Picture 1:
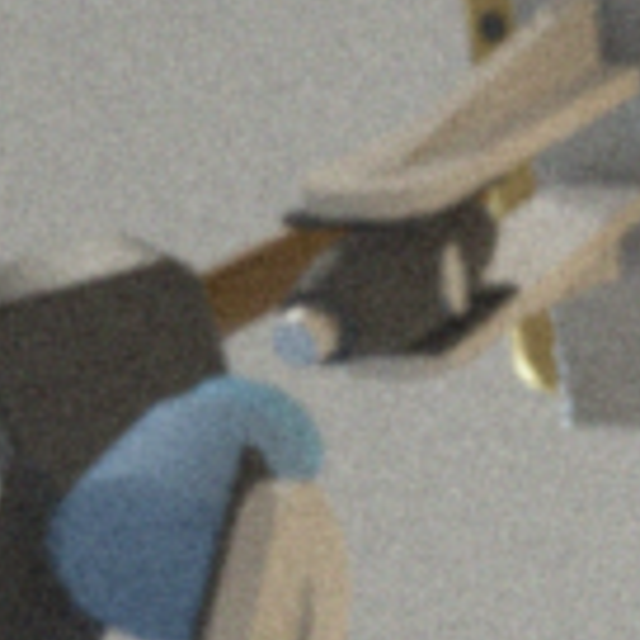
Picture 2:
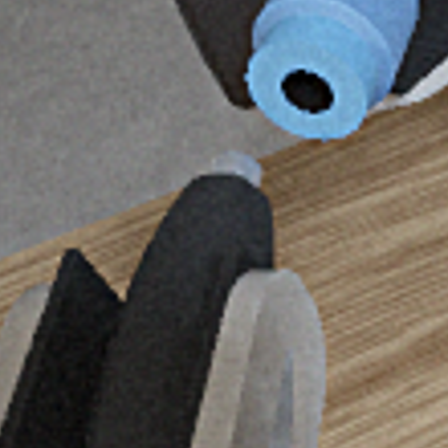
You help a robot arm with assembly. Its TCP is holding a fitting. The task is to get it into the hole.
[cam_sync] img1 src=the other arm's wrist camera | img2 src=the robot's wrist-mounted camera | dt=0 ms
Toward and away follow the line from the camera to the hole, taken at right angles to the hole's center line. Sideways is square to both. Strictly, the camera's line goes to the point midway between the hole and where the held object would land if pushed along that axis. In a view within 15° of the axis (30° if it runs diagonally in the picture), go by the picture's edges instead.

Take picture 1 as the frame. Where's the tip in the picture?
[294, 344]
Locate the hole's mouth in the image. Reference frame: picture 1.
[252, 441]
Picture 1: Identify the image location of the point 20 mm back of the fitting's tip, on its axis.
[382, 286]
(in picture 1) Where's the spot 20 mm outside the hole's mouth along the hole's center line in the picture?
[314, 359]
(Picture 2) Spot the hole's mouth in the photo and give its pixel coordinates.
[307, 92]
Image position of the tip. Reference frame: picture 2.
[237, 166]
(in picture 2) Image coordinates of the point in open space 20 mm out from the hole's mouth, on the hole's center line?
[255, 200]
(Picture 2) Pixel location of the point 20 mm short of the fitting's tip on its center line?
[198, 317]
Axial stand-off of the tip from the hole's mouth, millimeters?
12 mm
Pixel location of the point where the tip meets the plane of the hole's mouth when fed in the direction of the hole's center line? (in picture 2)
[269, 104]
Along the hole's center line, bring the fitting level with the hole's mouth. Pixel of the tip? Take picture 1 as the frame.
[254, 393]
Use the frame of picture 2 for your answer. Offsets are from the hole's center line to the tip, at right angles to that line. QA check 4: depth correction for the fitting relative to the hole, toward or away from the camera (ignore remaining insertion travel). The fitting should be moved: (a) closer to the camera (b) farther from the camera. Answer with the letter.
a
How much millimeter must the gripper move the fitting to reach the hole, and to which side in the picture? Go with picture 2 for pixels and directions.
3 mm to the right
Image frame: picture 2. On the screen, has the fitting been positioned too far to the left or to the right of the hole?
It has been positioned too far to the left.
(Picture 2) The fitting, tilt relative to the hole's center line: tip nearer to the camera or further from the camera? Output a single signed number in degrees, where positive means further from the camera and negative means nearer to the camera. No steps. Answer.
-7
